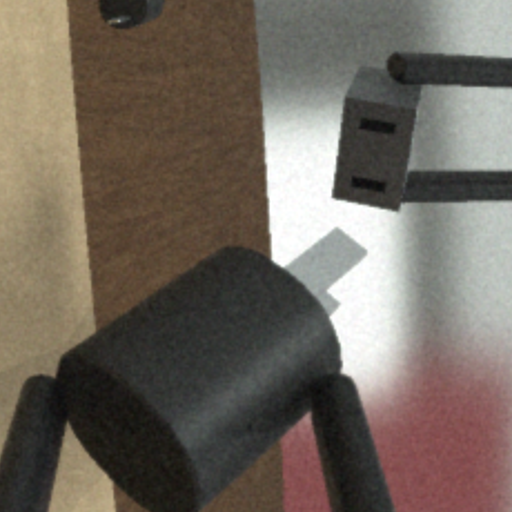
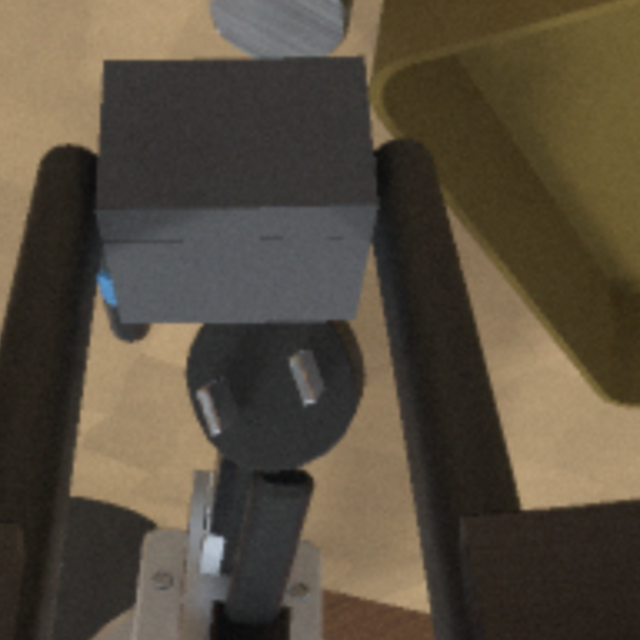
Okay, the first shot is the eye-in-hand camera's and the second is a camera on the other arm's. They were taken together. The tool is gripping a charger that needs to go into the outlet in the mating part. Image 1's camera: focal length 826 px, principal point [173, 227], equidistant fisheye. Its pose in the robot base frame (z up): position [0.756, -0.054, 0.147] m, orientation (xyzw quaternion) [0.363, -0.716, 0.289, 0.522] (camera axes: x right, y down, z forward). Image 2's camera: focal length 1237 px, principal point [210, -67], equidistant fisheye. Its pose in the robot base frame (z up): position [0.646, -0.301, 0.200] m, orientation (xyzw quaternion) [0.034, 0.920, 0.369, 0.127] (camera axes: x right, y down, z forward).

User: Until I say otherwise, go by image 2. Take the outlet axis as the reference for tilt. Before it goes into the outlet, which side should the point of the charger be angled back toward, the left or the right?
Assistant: It should be angled back toward the right.

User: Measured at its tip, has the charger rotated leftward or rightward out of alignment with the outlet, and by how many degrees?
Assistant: Leftward, 7.6°

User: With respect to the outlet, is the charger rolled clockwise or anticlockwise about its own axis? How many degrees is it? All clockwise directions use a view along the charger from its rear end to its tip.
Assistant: 16.6 degrees clockwise

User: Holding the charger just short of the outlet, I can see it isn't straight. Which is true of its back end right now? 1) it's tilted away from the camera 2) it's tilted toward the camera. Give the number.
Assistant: 1

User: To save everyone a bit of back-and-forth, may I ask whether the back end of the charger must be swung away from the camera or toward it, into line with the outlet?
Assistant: Toward

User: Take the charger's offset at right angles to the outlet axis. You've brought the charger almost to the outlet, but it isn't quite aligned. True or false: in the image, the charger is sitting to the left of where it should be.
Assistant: False

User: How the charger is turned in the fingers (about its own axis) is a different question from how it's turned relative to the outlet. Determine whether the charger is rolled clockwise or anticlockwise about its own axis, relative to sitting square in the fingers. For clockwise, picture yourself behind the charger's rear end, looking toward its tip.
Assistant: Clockwise

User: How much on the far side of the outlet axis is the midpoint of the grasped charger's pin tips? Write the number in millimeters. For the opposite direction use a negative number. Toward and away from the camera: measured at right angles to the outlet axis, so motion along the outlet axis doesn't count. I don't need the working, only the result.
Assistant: -0.3
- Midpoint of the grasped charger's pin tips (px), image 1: [339, 267]
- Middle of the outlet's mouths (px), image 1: [372, 155]
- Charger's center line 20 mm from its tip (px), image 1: [257, 334]
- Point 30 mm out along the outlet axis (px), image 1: [351, 220]
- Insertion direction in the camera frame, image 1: [0.33, -0.44, 0.84]
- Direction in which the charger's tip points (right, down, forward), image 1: [0.69, -0.44, 0.57]
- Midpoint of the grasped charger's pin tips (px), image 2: [255, 396]
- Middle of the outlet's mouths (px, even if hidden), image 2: [237, 255]
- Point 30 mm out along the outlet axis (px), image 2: [239, 360]
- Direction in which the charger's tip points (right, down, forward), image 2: [-0.16, -0.26, -0.95]
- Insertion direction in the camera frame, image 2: [-0.03, -0.64, -0.76]
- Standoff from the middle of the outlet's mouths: 42.7 mm
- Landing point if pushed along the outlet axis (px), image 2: [257, 258]
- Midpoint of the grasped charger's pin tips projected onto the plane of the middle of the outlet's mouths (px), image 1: [373, 165]

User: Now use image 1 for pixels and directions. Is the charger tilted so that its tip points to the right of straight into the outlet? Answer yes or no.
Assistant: yes

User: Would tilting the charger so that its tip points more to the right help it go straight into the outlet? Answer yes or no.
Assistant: no
